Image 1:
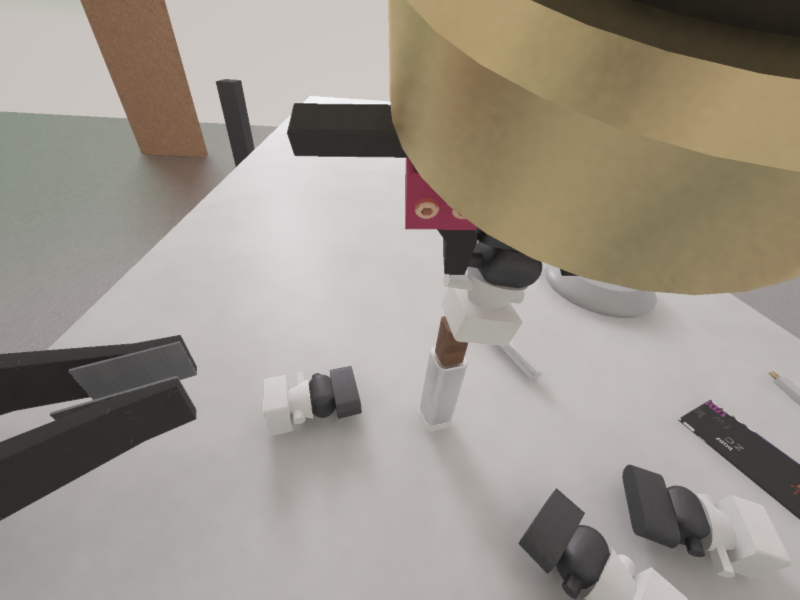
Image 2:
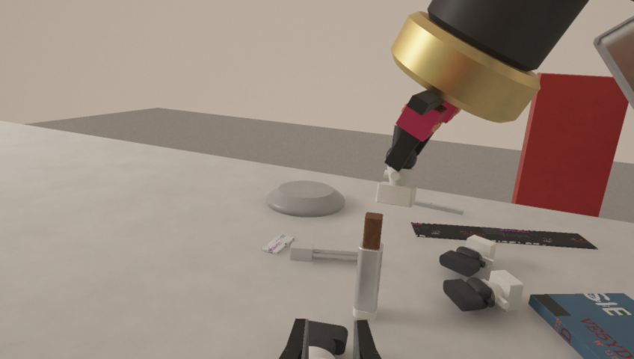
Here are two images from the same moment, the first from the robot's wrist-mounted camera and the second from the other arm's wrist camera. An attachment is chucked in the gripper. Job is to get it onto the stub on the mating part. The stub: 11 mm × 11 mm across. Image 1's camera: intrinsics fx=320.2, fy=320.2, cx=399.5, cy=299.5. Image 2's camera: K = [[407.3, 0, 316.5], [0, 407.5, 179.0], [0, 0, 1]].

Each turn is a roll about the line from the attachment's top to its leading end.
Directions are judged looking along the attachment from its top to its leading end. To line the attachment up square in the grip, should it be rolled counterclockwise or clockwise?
clockwise
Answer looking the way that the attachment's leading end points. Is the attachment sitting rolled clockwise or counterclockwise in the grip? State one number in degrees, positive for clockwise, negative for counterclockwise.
-8.7
